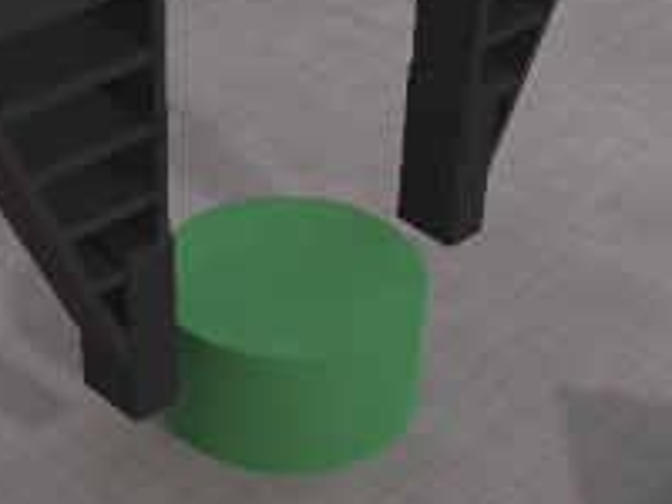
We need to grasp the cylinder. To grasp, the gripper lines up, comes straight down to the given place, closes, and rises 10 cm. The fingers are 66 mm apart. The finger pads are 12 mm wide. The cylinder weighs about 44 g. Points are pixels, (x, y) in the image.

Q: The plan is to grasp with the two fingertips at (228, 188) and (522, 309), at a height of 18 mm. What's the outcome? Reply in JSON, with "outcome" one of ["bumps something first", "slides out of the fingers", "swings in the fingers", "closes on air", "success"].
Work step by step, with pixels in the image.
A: Way in: clear.
The fingers overlap it by 8 mm from their tips.
They meet a corner or a slope.
That's too steep for friction to hold.
Answer: {"outcome": "slides out of the fingers"}
